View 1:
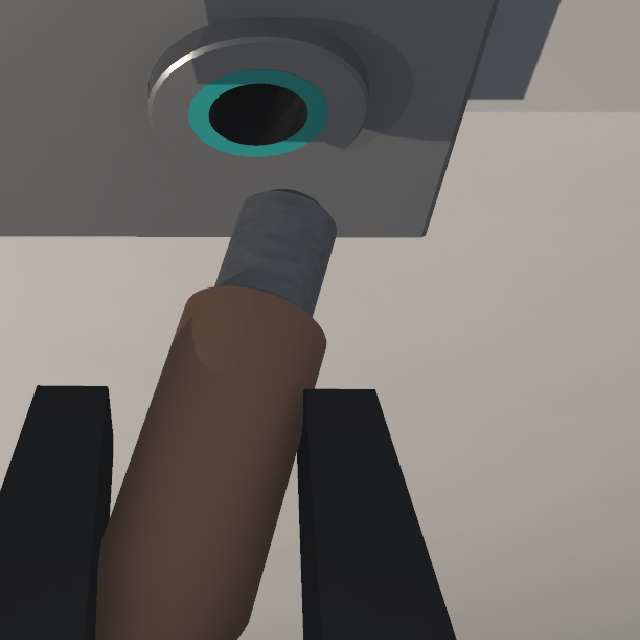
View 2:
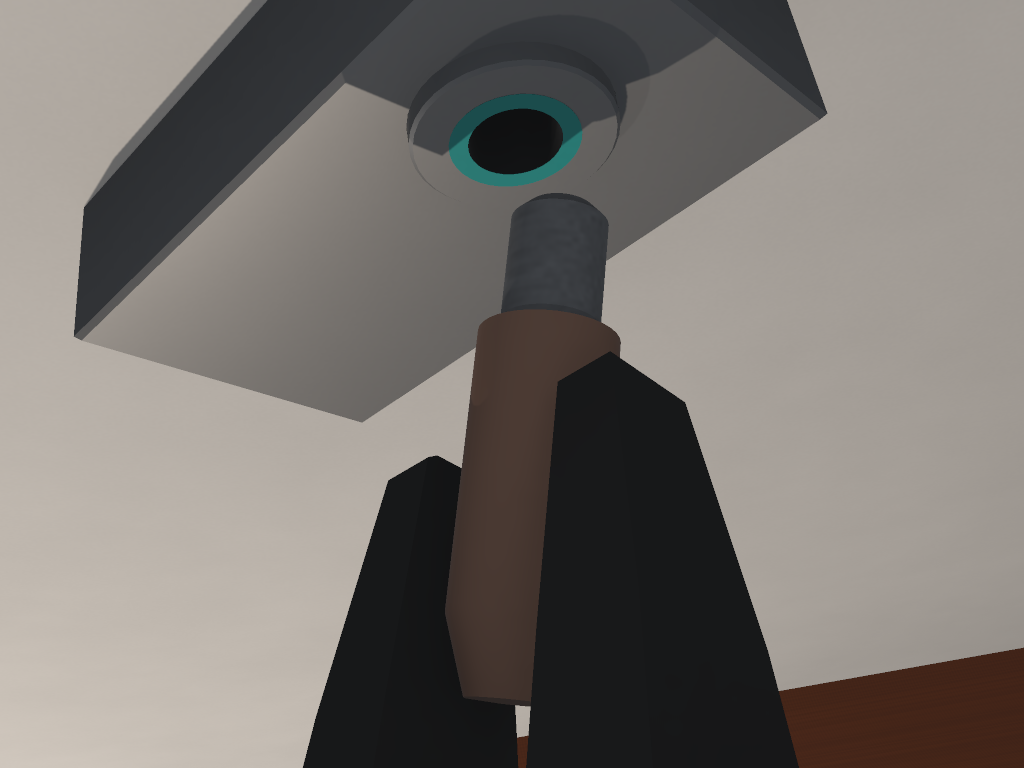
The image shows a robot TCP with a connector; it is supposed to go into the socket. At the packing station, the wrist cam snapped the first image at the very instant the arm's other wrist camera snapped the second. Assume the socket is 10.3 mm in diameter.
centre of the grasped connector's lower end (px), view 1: (292, 210)
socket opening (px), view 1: (258, 115)
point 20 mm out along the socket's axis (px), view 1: (260, 286)
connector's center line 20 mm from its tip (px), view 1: (237, 383)
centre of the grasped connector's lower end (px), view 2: (561, 210)
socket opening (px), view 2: (515, 142)
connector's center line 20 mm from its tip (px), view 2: (543, 396)
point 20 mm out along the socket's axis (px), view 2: (542, 297)
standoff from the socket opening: 11 mm
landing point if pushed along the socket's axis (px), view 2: (545, 129)
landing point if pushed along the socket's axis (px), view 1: (290, 122)
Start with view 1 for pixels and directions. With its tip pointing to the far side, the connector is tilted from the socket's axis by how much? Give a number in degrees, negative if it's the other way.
3.5
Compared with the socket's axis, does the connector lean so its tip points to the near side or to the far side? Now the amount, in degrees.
3.5 degrees to the far side
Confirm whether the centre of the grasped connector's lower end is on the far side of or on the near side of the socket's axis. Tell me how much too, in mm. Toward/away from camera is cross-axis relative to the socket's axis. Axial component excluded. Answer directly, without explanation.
1 mm to the far side
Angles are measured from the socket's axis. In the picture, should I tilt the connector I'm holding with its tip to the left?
Yes
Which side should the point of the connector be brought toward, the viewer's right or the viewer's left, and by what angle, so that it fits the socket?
The viewer's left, 15.8°
